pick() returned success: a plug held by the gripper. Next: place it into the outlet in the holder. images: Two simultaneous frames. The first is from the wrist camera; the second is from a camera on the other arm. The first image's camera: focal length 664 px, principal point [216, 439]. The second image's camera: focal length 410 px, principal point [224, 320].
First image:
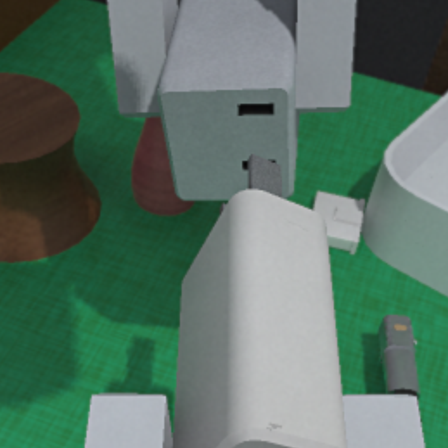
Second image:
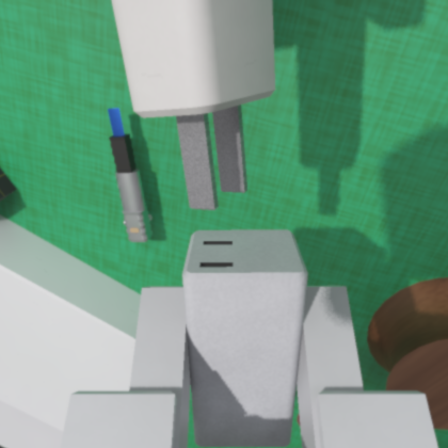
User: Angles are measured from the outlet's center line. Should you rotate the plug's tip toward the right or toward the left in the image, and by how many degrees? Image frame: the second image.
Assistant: Toward the left, 5°
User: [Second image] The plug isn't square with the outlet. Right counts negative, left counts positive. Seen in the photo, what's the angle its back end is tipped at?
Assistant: 5°
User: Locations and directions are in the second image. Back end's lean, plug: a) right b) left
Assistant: b
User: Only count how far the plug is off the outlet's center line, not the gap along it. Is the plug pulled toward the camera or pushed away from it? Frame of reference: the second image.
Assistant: pushed
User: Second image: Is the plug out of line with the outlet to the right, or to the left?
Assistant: right
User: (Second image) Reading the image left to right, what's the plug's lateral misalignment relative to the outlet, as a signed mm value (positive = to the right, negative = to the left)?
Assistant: +0.9 mm
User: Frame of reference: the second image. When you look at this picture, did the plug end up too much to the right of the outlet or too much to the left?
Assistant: right
